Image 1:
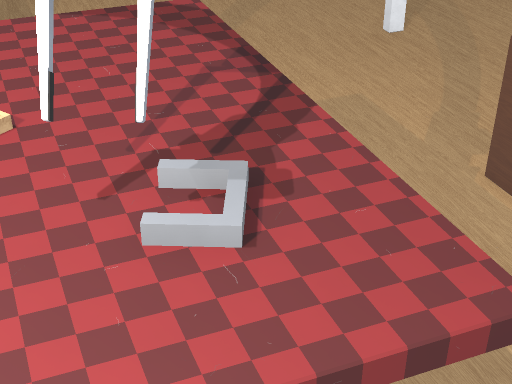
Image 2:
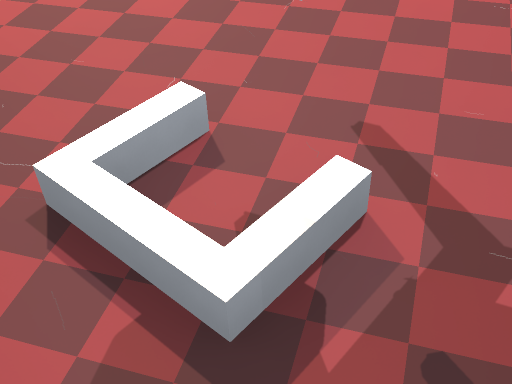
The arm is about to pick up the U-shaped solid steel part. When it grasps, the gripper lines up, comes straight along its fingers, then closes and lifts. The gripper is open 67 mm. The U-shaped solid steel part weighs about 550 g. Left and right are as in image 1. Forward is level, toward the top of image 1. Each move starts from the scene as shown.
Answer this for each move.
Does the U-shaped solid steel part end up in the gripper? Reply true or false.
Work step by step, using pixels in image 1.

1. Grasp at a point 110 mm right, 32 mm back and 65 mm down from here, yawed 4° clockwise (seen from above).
Open fingertips: [192, 211] and [275, 216]
Their height above the table: 10 mm
Way in: clear.
The fingers overlap it by 15 mm from their tips.
Width at the pads: 15 mm
Once gripped, the pads press on it head-on.
Weight: about 550 g
Center of mass: [210, 200]
The pads can hold that.
Answer: true

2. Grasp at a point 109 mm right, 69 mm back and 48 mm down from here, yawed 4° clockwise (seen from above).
Open fingertips: [185, 218] and [275, 223]
Their height above the table: 27 mm
Way in: clear.
Between the pads: nothing. They close 9 mm to the side of it.
Answer: false
